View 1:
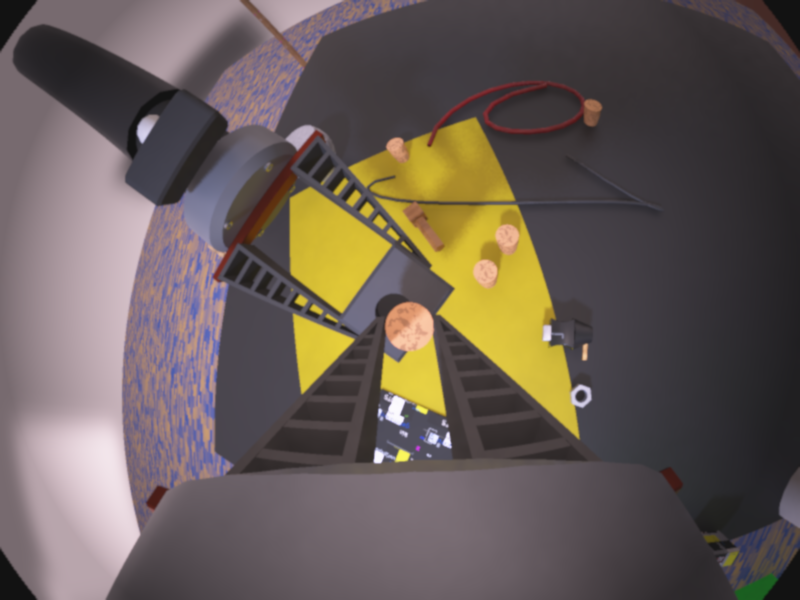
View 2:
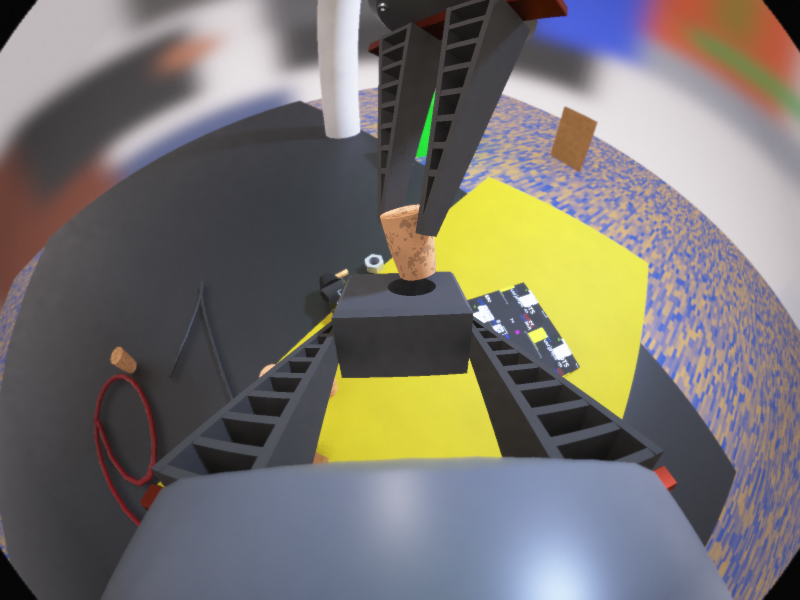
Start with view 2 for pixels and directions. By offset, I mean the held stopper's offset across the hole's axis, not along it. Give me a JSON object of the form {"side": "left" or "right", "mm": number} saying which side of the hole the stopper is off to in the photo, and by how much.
{"side": "right", "mm": 3}

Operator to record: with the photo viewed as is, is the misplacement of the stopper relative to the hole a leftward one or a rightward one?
Rightward

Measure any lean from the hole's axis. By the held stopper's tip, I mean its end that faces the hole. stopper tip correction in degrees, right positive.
-10

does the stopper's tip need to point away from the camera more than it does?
no

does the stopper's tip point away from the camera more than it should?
yes

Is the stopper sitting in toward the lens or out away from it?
out

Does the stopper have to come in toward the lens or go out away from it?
in

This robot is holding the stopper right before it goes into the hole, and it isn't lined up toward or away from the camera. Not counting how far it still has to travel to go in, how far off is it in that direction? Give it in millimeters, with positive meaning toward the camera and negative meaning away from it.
-8 mm
